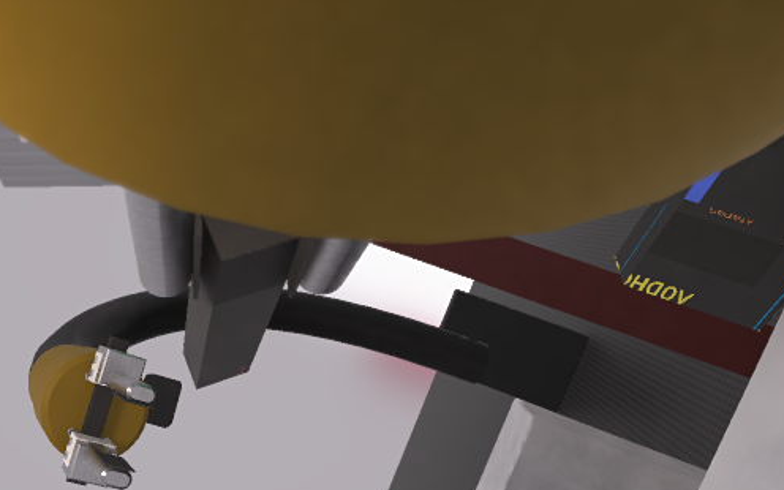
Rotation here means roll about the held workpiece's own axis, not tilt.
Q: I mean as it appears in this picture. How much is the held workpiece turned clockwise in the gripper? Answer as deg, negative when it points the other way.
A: -18
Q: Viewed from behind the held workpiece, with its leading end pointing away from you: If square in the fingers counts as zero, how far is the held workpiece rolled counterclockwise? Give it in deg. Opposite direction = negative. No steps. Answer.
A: 18
